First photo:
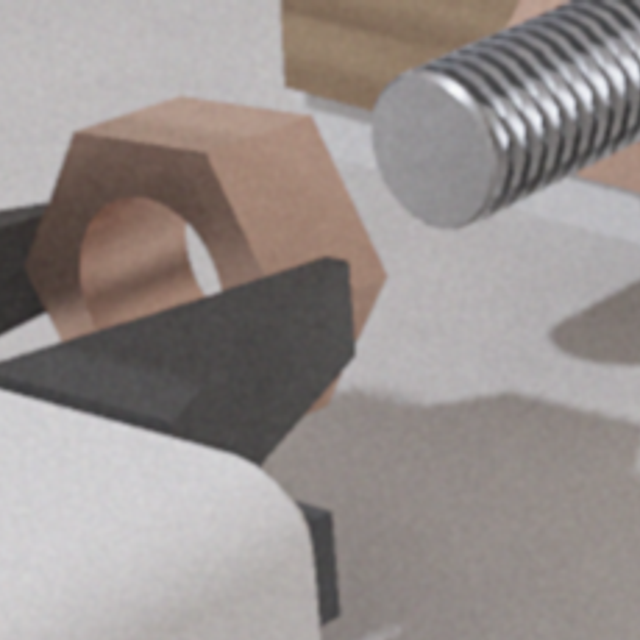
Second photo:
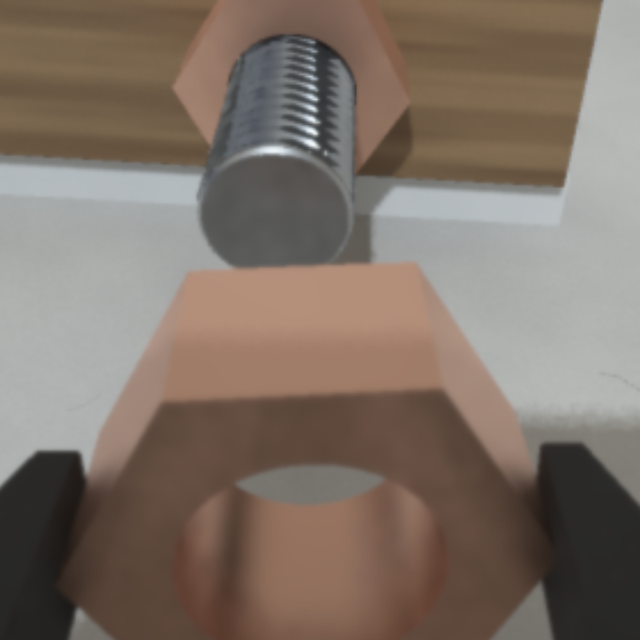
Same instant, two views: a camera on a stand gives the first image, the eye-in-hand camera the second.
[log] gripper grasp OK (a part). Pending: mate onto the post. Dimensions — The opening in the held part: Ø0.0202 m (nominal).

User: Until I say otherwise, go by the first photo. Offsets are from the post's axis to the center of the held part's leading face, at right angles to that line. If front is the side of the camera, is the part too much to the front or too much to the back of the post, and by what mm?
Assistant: Too much to the front, 6 mm.

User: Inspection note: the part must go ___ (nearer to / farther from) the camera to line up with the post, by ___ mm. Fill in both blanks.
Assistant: Farther from, 6 mm

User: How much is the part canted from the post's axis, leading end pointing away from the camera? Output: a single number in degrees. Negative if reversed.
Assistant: 5

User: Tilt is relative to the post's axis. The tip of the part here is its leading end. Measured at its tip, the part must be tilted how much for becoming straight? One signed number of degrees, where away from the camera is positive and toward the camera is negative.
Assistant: -5°
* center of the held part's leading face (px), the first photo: (256, 250)
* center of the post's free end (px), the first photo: (430, 153)
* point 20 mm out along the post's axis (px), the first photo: (315, 206)
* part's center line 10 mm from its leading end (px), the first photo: (194, 274)
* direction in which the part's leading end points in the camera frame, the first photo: [0.65, -0.35, 0.67]
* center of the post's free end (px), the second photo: (275, 218)
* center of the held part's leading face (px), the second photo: (309, 419)
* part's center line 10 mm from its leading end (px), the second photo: (311, 501)
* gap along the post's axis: 36 mm
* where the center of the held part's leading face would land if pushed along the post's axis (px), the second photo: (322, 210)
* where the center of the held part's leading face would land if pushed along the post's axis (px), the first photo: (467, 150)

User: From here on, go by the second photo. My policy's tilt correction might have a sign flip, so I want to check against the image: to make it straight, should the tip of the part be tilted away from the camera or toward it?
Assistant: The tip should be tilted toward the camera.
